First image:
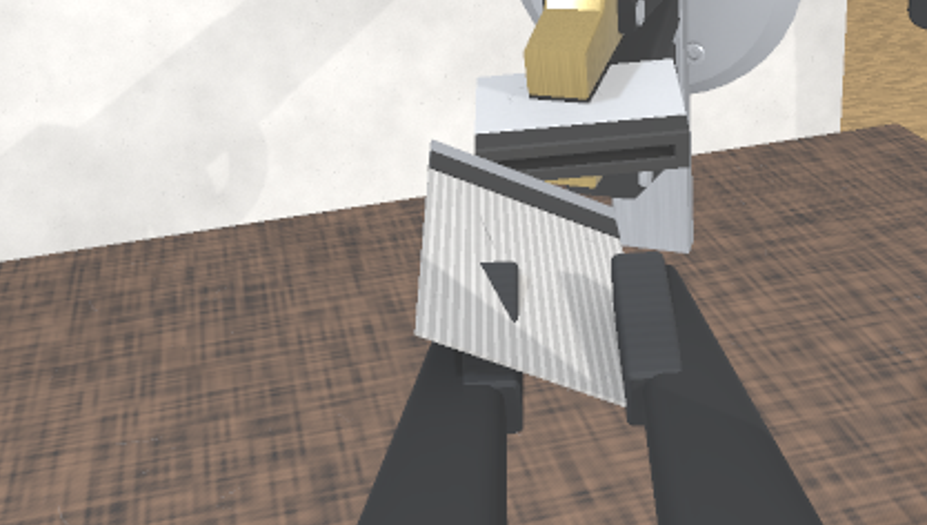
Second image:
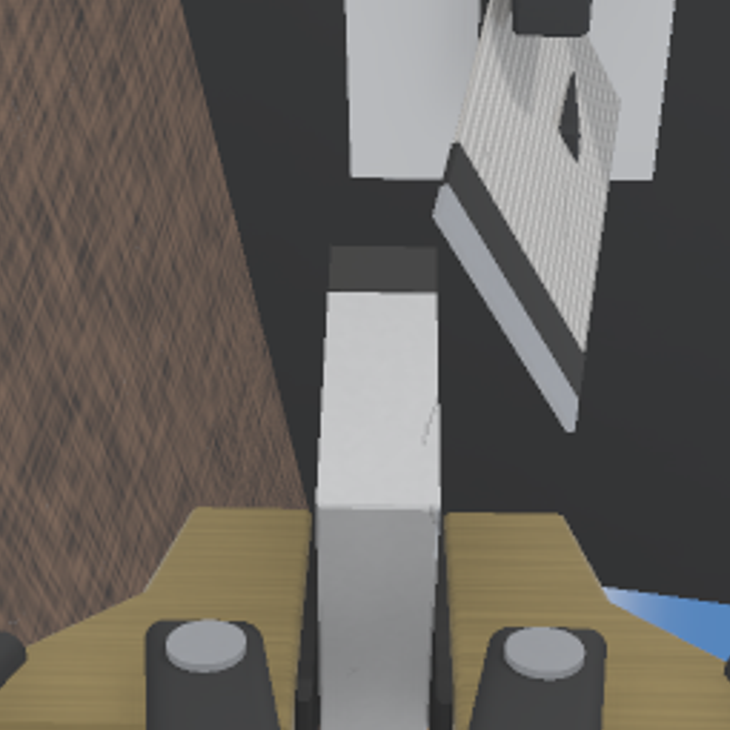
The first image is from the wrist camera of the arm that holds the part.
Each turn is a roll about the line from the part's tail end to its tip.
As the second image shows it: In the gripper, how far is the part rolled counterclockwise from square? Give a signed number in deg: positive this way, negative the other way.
27.4
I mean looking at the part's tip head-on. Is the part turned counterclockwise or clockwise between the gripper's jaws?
Counterclockwise
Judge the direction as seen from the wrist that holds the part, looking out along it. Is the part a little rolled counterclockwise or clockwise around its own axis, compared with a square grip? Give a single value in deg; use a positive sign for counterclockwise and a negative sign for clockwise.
-27.4
